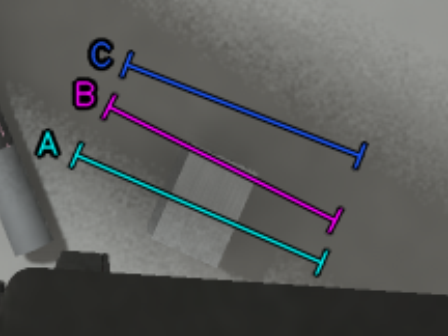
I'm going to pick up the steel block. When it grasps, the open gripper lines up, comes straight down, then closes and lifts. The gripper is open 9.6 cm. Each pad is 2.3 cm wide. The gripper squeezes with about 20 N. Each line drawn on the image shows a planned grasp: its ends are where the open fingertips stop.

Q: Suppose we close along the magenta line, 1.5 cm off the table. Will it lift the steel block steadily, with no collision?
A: Yes.
